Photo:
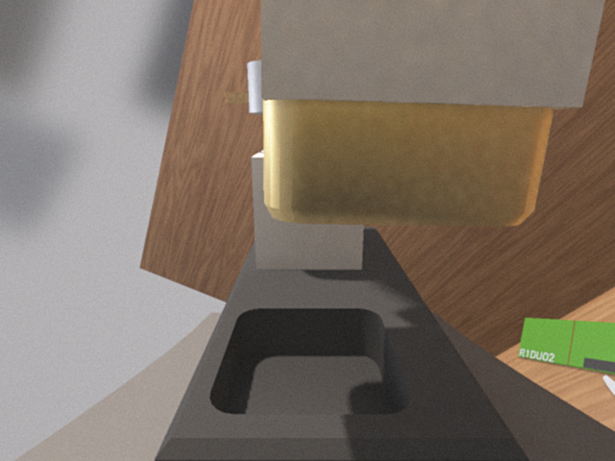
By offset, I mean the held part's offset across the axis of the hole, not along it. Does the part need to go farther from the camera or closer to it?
Farther from the camera, by 5 mm.
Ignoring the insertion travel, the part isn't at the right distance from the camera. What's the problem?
It's too close to the camera.
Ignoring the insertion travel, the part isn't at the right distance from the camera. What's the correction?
Move it farther from the camera.
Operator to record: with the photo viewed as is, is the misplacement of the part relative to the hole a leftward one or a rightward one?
Rightward
